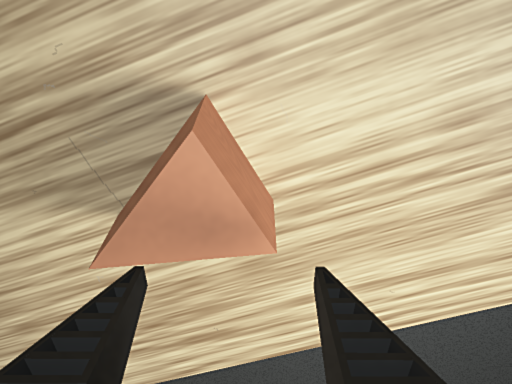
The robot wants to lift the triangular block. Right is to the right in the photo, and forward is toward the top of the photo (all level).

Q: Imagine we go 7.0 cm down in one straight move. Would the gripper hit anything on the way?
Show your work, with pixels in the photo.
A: Path of the gripper's tip: (230, 276) to (238, 180)
Height above the table: 6.3 cm to -0.7 cm
After 2.2 cm, a finger hits the triangular block at (160, 247).
Answer: Yes.
